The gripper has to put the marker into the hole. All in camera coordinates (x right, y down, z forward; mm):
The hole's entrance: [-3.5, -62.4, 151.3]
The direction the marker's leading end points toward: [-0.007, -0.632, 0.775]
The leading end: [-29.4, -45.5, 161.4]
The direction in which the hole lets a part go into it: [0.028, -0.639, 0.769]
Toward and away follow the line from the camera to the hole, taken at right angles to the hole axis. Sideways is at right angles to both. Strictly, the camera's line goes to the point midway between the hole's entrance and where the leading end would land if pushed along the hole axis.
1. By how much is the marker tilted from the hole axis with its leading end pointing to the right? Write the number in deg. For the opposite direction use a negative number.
-1.7
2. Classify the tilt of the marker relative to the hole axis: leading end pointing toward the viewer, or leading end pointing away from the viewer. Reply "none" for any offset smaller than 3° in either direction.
none
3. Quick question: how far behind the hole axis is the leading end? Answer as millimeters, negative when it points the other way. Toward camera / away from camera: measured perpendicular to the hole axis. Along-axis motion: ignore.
27.0
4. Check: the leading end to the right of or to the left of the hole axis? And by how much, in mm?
Left, 17.9 mm
